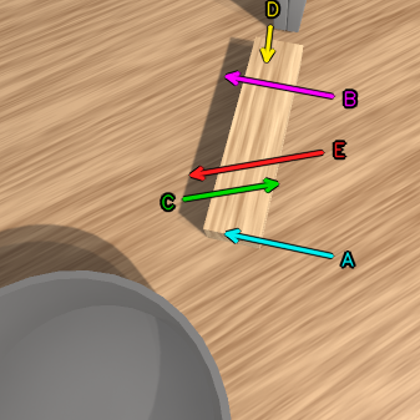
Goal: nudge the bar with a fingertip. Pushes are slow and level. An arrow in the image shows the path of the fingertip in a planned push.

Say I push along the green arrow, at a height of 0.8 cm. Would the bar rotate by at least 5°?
Yes
